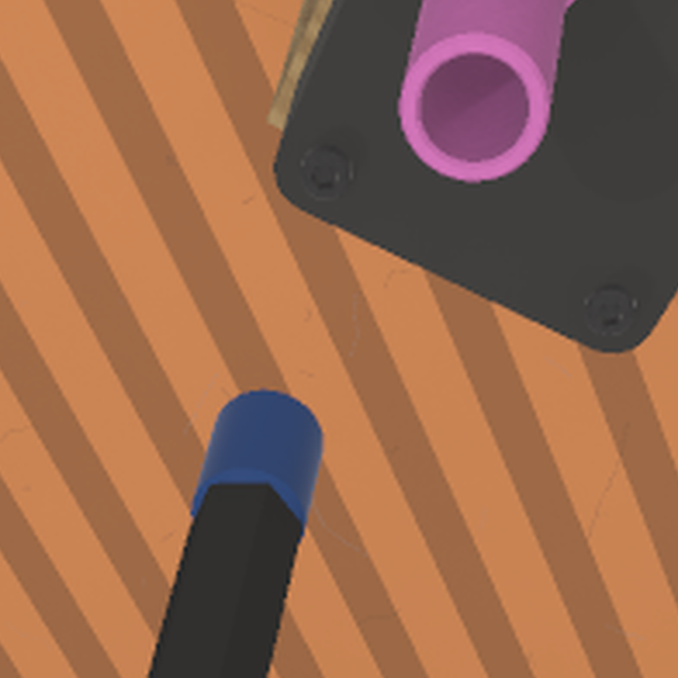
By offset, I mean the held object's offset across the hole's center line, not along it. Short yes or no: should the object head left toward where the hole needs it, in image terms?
No
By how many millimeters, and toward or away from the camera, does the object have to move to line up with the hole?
9.0 mm toward the camera.
